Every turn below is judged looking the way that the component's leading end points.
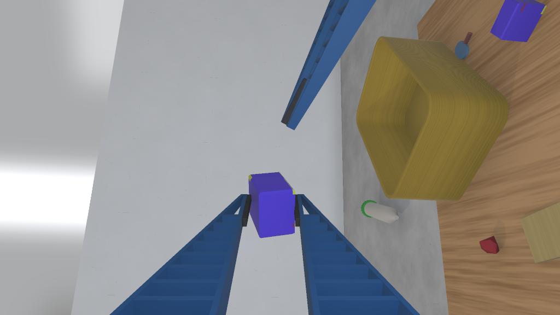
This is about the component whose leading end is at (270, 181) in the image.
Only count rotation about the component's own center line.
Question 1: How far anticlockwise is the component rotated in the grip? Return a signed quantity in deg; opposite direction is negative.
-15
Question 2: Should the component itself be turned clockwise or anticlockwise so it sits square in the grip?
Anticlockwise
